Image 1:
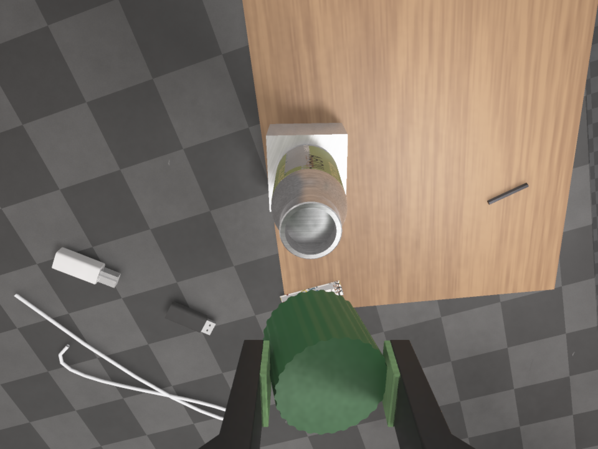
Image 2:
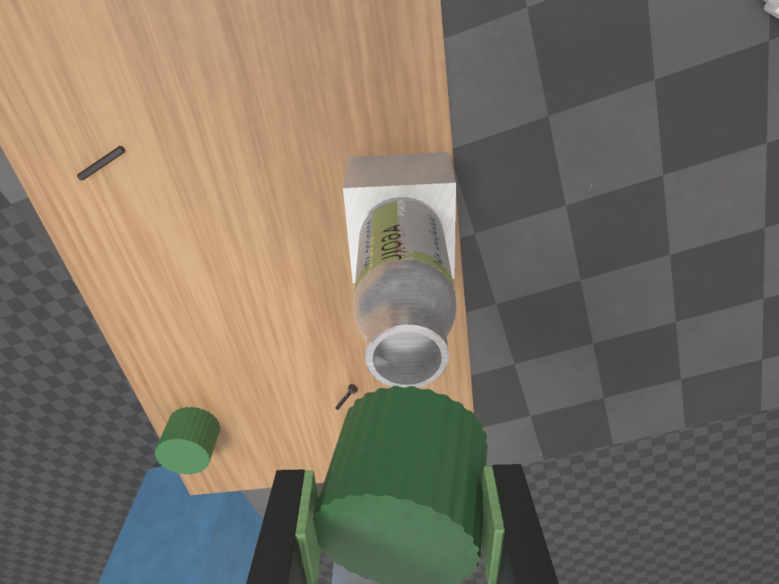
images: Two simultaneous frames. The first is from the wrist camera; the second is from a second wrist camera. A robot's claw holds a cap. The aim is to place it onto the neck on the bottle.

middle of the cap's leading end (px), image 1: (312, 333)
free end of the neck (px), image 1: (310, 231)
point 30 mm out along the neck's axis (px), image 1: (312, 261)
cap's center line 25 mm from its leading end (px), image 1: (329, 377)
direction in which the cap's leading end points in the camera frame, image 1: [-0.20, -0.34, 0.92]
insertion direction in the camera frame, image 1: [0.00, -0.40, 0.92]
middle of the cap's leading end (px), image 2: (414, 436)
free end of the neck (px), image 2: (407, 359)
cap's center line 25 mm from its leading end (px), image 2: (397, 525)
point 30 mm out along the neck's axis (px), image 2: (410, 422)
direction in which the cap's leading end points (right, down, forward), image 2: [0.19, -0.59, 0.78]
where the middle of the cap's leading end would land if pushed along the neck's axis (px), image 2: (408, 317)
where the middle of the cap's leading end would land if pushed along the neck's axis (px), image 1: (309, 266)

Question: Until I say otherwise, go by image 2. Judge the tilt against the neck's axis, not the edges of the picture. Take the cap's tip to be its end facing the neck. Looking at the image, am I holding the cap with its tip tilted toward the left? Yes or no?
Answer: No

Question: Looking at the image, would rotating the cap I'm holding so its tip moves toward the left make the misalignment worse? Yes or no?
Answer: No

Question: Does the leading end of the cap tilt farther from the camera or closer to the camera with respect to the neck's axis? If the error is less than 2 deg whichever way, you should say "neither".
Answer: closer

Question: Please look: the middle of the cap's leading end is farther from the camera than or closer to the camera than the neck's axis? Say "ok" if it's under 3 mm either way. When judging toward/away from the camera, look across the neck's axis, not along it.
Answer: closer

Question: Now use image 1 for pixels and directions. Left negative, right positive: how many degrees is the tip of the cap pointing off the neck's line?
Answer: -11°

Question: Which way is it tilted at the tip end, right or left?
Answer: left
